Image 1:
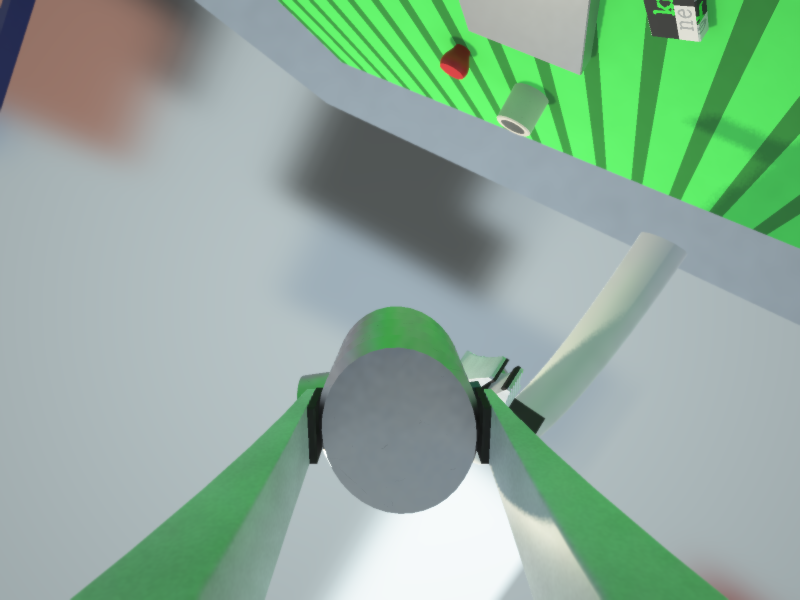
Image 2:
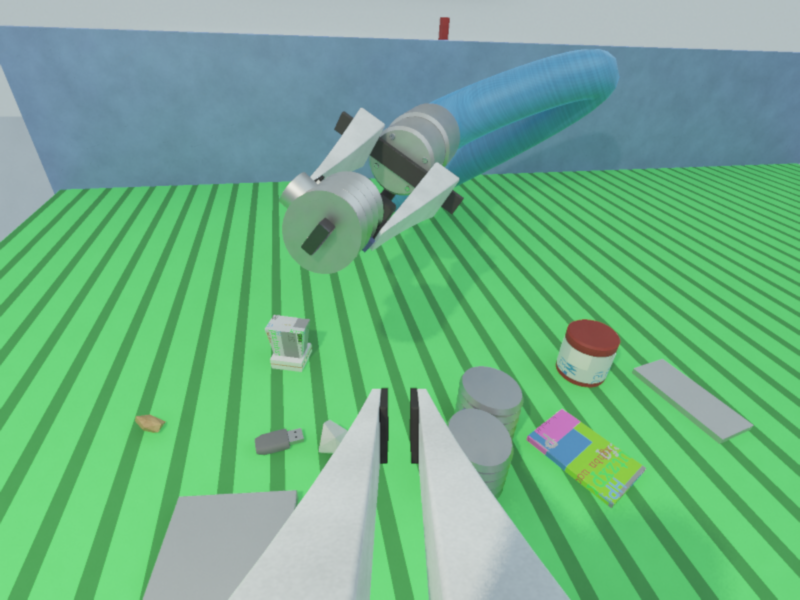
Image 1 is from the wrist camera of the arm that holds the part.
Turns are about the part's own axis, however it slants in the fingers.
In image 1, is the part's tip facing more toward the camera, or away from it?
away
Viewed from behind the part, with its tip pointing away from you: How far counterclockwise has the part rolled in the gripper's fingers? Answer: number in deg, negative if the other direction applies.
8
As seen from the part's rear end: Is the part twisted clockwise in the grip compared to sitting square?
no
